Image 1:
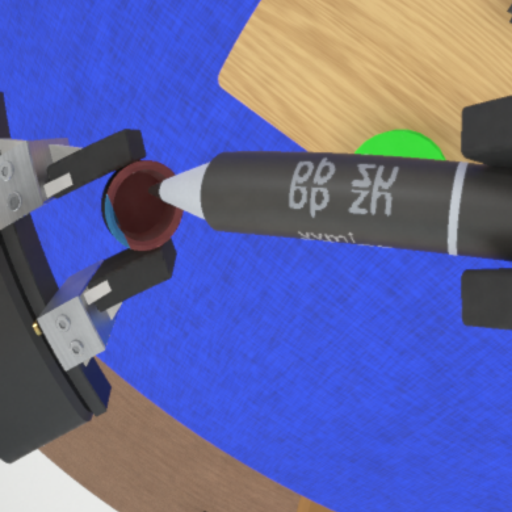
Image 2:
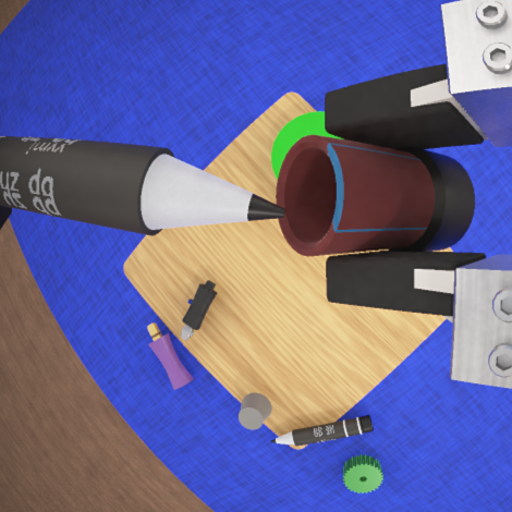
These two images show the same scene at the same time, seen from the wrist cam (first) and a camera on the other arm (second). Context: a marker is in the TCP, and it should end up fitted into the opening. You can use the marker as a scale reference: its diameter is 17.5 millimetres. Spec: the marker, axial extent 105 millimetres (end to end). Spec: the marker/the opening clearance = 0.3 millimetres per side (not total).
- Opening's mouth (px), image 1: (145, 205)
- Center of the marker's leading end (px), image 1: (150, 190)
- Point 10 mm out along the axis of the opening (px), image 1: (148, 207)
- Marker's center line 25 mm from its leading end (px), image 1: (221, 191)
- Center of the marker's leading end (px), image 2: (284, 213)
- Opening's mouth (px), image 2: (303, 195)
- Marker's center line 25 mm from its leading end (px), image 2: (163, 192)
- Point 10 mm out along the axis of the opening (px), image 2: (254, 194)
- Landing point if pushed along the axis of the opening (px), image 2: (297, 213)
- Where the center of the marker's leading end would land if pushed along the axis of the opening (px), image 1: (149, 190)

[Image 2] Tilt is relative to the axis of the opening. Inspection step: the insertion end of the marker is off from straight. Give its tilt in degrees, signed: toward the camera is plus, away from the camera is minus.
35°

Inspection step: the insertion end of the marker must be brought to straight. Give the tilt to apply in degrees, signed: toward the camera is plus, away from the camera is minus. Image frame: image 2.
-35°

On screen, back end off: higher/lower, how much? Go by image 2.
Higher, 10°

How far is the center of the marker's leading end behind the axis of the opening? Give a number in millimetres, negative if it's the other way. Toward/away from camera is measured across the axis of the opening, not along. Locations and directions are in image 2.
2
